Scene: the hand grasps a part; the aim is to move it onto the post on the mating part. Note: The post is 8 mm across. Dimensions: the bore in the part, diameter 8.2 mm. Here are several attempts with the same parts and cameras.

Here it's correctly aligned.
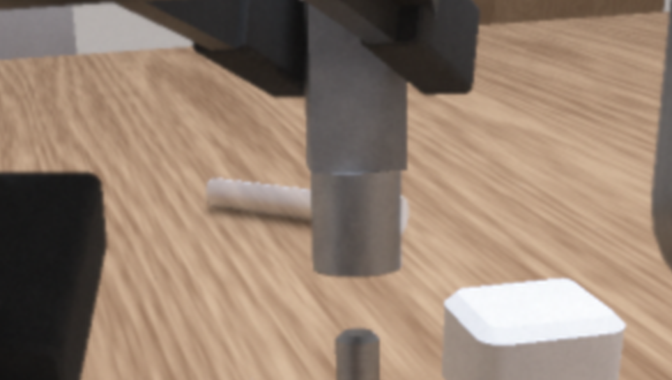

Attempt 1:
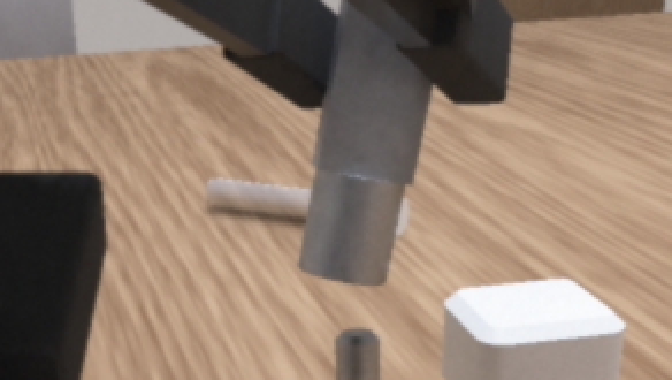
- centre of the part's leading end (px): [341, 274]

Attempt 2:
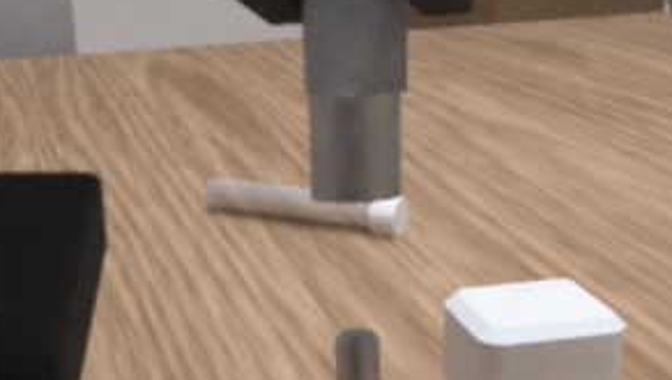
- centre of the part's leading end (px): [355, 197]

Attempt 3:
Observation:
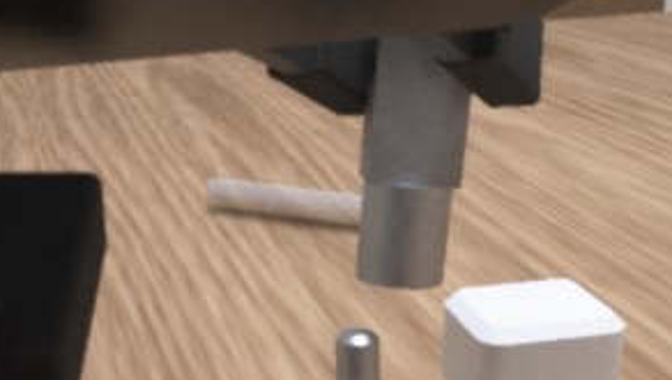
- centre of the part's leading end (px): [398, 280]

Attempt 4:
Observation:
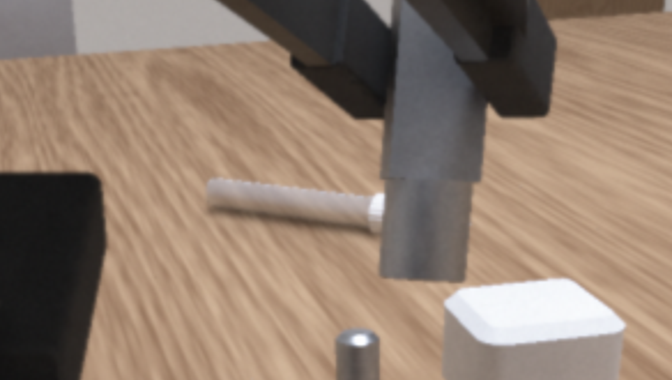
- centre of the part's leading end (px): [421, 279]

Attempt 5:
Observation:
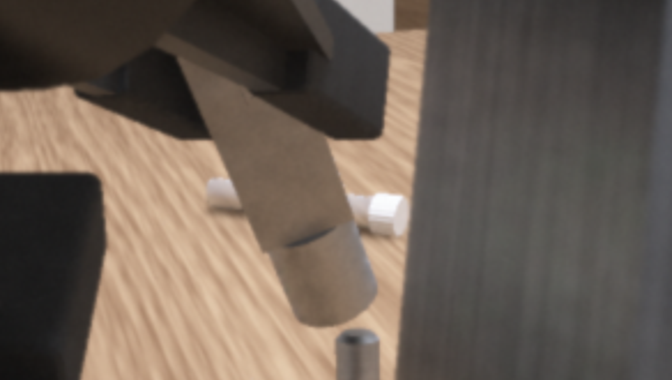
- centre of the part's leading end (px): [335, 299]

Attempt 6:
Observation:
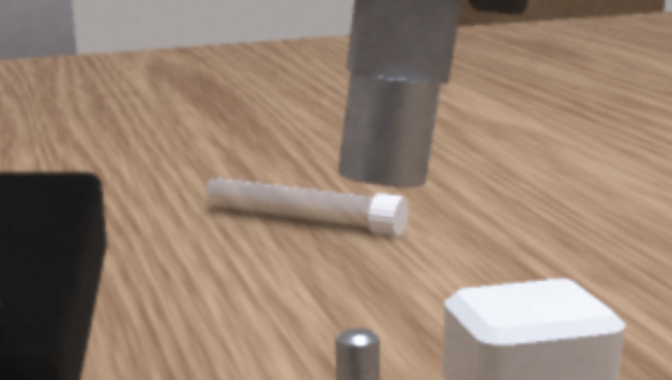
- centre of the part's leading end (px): [381, 178]
